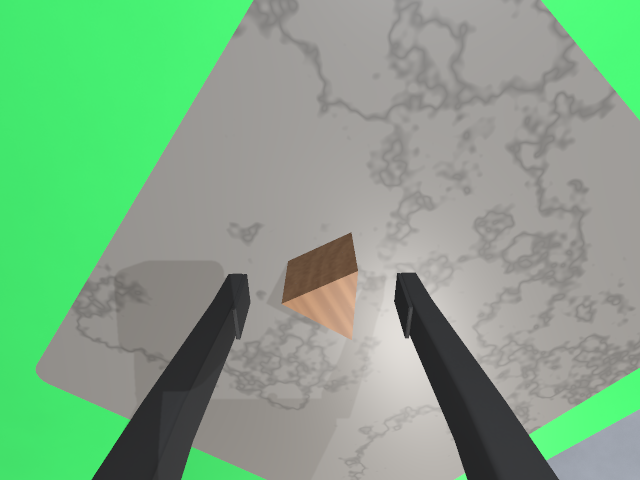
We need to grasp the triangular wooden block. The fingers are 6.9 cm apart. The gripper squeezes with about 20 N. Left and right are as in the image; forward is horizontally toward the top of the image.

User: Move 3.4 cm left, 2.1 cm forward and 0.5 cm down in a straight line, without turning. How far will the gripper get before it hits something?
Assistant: About 2.4 cm
